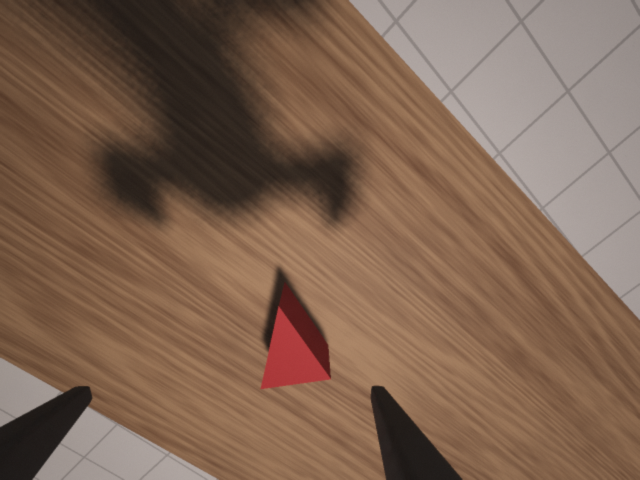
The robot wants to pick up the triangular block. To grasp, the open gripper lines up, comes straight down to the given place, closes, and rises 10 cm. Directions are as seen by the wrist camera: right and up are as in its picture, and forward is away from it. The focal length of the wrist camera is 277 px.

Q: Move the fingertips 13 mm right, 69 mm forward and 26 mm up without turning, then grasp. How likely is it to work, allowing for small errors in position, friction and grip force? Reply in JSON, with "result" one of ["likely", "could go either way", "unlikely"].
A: {"result": "could go either way"}

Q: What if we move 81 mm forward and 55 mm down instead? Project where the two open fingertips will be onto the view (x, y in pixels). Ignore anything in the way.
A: (200, 408) and (346, 408)

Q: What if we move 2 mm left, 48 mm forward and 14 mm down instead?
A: (168, 366) and (349, 367)
